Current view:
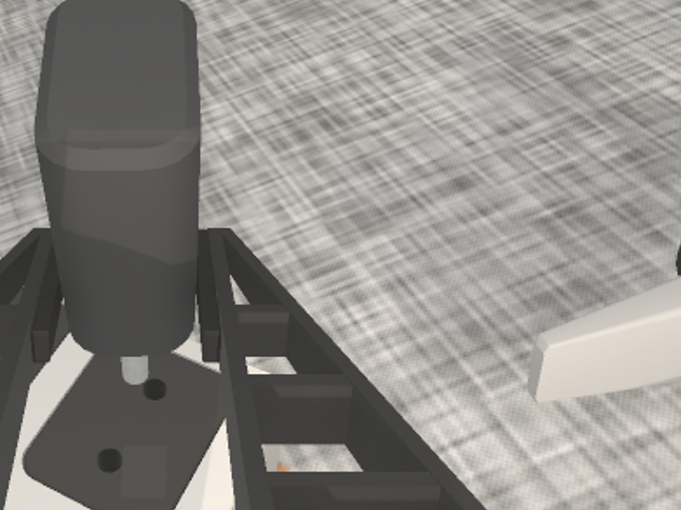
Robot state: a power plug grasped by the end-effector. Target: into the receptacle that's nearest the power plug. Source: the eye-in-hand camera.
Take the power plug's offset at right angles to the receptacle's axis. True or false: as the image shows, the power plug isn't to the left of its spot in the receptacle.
True

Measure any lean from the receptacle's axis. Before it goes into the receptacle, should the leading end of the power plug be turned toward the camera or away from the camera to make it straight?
toward

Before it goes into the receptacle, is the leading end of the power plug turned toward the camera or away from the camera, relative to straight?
away

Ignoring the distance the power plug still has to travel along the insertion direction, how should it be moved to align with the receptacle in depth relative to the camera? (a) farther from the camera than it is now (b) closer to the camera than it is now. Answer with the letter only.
a

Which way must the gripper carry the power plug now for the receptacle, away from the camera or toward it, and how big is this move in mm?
Away from the camera, 0.8 mm.

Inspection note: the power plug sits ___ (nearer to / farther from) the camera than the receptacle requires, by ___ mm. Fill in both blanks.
Nearer to, 0.8 mm

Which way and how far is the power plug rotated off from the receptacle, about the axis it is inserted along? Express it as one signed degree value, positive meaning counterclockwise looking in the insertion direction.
+28°

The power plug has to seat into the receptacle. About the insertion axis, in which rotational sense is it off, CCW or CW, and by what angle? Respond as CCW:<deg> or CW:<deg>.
CCW:28

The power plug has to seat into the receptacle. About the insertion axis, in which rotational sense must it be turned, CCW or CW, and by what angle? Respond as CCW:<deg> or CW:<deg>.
CW:28
